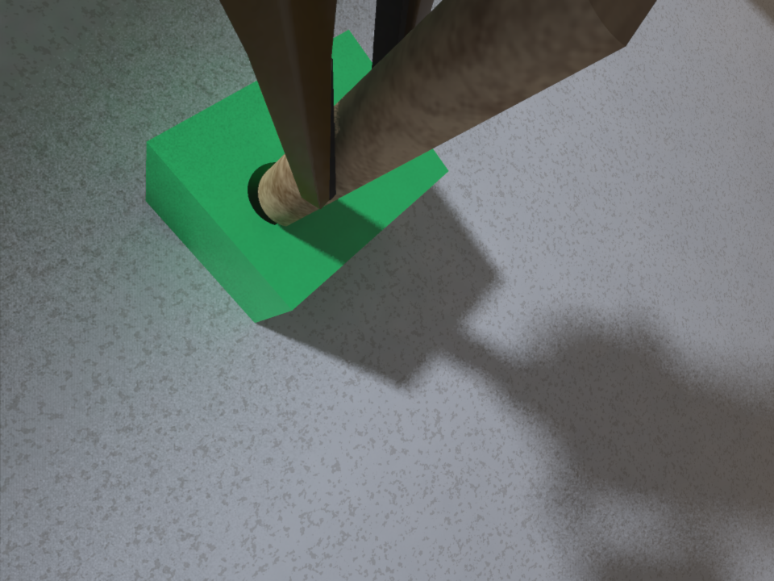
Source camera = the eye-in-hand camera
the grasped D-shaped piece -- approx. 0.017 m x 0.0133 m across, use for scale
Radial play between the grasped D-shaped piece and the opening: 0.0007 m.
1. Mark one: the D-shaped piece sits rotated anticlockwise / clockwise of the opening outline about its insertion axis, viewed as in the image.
anticlockwise
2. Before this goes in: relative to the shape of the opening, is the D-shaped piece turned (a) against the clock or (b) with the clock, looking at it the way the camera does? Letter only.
a
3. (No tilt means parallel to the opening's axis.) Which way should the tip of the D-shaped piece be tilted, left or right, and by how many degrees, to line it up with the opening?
Right, 3 degrees
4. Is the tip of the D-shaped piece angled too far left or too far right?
Too far left
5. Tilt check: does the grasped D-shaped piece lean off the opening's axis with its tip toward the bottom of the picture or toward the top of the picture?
up
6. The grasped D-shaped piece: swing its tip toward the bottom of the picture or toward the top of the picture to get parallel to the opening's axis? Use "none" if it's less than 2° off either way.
down
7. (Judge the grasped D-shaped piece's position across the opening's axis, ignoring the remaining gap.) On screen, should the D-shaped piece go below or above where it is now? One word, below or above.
above
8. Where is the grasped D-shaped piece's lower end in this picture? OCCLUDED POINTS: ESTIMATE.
(289, 195)
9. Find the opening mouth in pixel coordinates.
(281, 194)
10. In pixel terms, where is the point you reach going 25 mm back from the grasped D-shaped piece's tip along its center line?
(325, 170)
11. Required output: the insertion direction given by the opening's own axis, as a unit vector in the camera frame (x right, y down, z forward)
[-0.47, 0.13, 0.87]
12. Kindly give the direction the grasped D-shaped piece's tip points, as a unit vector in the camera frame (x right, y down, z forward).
[-0.51, 0.05, 0.86]
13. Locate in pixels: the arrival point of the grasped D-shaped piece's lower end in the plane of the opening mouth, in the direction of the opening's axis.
(286, 199)
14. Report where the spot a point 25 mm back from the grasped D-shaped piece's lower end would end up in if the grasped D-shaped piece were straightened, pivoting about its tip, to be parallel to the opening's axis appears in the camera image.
(321, 160)
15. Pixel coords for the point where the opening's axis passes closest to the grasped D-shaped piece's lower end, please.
(284, 190)
